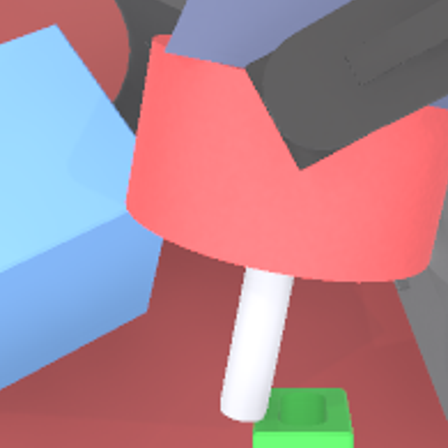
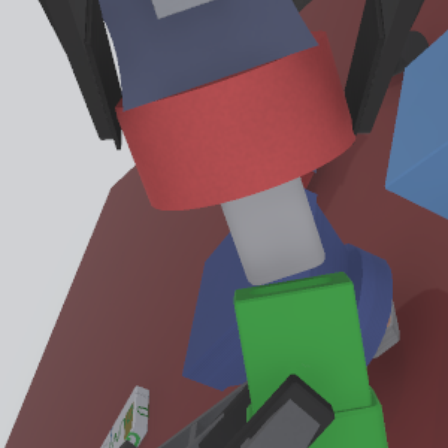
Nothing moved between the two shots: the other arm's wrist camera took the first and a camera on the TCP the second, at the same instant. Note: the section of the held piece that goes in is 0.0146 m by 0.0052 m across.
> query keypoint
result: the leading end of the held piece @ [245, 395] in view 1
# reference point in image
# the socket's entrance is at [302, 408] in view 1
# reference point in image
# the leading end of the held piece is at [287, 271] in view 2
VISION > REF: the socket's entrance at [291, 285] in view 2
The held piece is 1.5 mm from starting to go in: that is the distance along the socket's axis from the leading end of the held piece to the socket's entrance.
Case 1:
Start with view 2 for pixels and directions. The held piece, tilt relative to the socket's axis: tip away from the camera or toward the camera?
away

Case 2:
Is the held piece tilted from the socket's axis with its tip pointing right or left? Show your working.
Tip at [287, 271]
30 mm back along its center line: [234, 113]
If it were straight, that would be at [259, 104]
The difference has a component of 26.1 px left
At about 5.82 px/mm, that's 26.1 / 5.82 = 4.5 mm
Its back end leans asin(4.5 / 30) = 9° that way, so its tip points right
Answer: right

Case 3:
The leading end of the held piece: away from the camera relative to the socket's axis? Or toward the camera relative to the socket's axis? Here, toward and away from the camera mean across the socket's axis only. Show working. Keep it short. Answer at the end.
View 2: tip at [287, 271], socket at [291, 285]
View 1: tip at [245, 395], socket at [302, 408]
Let g be the gap along the axis, d the offset away from view 2's camera, and s the offset to the right in view 2
s ≈ -0.2 mm
In view 2 it looks 2.7 mm out along the axis: 0.98 g + 0.2 d = 2.7
In view 1 it looks -6.6 mm across the axis (right is positive): -1.0 d + 0.03 s = -6.6
Solving: g = 1.4 mm, d = 6.6 mm
Answer: away
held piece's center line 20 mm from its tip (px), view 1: [278, 228]
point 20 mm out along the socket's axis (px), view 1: [302, 233]
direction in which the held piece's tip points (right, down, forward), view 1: [-0.20, 0.96, 0.21]
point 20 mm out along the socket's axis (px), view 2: [272, 170]
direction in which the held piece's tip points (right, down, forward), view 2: [0.31, 0.90, 0.31]
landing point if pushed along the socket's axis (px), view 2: [288, 278]
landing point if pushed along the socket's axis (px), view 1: [245, 408]

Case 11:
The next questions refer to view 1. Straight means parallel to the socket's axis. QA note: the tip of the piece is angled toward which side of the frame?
Left

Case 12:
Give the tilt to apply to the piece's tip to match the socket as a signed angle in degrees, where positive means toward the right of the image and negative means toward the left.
+11°

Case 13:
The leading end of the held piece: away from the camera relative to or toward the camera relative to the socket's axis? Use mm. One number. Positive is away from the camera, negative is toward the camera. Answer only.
+0.2
